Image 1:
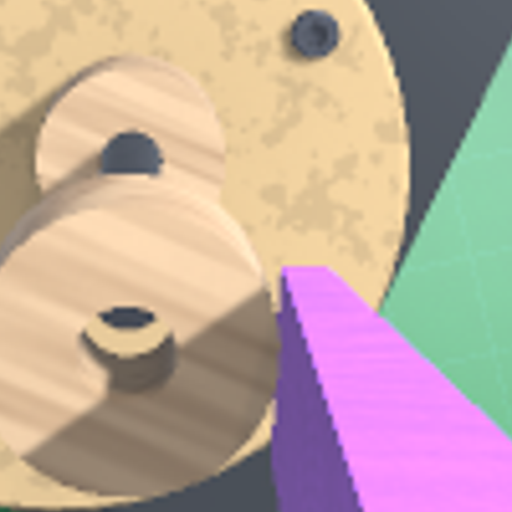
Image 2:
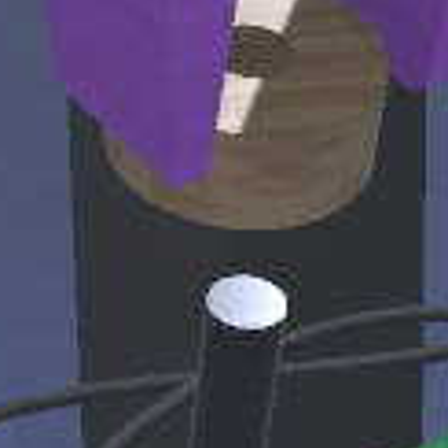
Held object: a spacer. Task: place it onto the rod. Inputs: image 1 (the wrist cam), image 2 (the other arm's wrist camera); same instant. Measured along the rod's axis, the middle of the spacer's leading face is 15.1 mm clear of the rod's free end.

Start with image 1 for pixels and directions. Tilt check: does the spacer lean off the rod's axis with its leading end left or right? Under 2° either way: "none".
none
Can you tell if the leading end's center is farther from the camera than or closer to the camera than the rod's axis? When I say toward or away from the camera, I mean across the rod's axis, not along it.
closer
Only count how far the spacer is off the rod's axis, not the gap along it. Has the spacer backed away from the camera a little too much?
No
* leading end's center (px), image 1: [127, 311]
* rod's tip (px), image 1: [128, 293]
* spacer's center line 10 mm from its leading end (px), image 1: [126, 354]
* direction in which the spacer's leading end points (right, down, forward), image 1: [-0.01, -0.21, 0.98]
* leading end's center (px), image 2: [238, 147]
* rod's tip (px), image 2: [246, 301]
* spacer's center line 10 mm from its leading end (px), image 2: [250, 51]
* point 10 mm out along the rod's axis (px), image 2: [258, 214]
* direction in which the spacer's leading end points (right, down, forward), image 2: [-0.09, 0.71, 0.70]
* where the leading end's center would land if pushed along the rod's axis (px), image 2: [222, 280]
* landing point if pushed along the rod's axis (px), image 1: [128, 256]
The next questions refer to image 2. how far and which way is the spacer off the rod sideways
2.5 mm left
